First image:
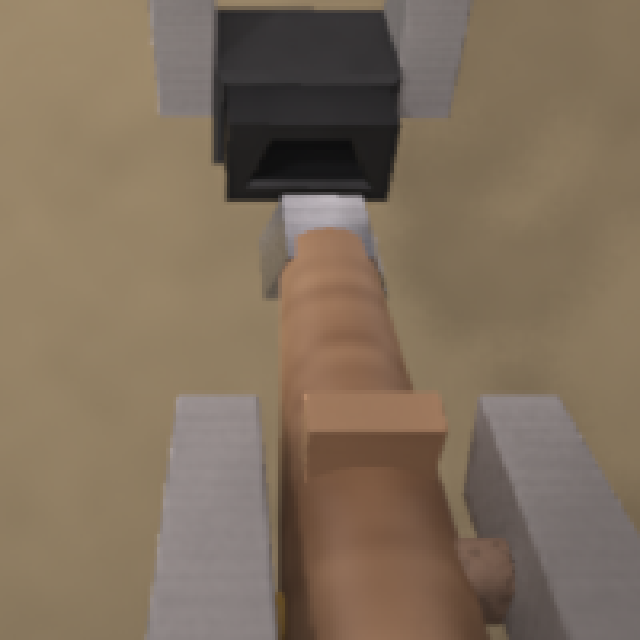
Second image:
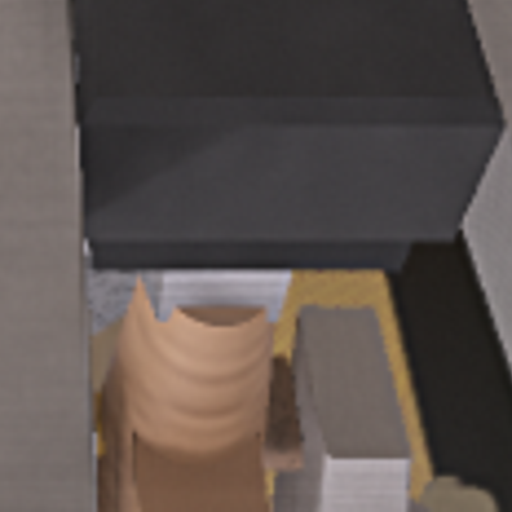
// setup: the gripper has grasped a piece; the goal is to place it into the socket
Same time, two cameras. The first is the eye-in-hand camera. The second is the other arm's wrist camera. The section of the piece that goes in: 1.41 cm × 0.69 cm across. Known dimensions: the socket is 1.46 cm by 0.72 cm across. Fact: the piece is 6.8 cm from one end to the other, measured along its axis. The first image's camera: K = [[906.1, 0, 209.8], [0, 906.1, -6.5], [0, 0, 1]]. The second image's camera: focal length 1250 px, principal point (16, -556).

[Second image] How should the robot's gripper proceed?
It's lined up and straight, so slide it straight in.
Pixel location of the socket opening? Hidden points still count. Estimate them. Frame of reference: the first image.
(310, 164)
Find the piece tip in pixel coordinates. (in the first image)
(319, 215)
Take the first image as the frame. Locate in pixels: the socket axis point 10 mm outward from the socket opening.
(319, 224)
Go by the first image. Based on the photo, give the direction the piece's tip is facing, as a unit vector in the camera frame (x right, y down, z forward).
[-0.01, -0.55, 0.84]
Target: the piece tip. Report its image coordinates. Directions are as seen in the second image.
(222, 221)
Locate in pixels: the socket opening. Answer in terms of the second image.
(231, 167)
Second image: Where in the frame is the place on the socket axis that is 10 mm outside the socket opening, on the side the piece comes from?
(218, 229)
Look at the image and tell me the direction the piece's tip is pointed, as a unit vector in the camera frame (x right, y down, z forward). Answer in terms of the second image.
[0.00, -0.81, -0.58]
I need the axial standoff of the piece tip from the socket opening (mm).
9
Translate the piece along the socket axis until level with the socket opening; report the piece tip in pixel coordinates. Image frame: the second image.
(234, 167)
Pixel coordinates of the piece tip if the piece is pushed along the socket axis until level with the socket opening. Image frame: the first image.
(312, 164)
